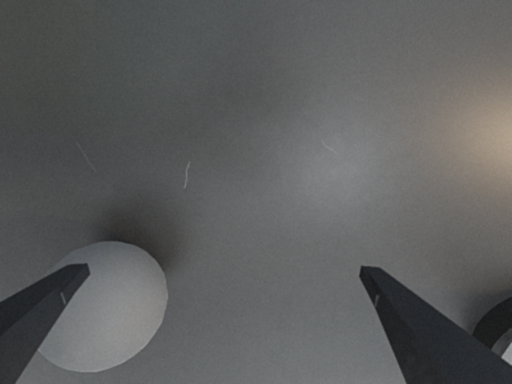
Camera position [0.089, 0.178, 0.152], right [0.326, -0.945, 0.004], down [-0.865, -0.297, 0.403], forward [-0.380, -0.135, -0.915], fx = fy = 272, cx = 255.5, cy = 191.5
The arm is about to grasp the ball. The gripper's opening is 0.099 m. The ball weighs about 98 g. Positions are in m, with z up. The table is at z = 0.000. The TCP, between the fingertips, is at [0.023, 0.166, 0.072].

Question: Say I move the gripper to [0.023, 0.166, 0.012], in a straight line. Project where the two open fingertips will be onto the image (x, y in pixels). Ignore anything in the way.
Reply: [148, 198] and [322, 200]

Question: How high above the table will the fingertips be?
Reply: 0.012 m

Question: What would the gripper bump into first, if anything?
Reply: Nothing

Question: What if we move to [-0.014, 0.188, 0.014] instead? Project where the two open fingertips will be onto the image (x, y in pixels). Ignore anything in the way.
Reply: [100, 242] and [265, 244]

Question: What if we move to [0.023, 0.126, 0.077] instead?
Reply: [194, 304] and [459, 306]

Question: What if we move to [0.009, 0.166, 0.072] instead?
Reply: [86, 296] and [342, 298]

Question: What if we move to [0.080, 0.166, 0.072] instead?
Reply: [108, 116] and [453, 120]
